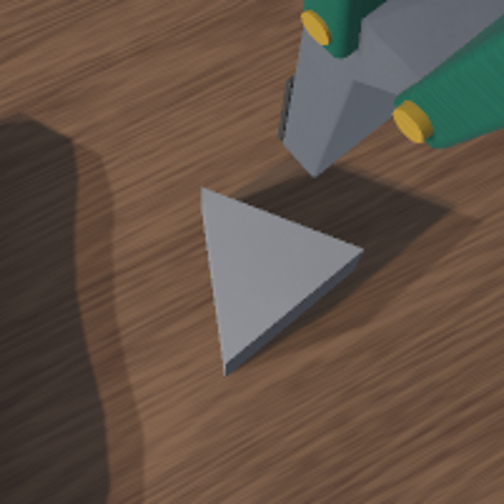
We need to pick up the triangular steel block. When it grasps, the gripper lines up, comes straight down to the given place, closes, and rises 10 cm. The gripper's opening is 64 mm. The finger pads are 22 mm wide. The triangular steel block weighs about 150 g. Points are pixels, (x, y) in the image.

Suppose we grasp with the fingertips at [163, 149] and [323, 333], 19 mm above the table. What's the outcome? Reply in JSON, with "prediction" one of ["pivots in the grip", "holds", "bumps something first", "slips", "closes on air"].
{"prediction": "holds"}
